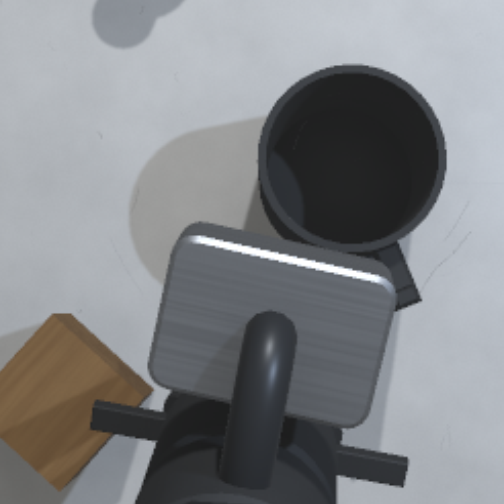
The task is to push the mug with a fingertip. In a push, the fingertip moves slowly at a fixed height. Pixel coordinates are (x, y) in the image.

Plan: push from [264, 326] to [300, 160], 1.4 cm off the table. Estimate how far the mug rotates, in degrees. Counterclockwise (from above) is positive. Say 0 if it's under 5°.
-39
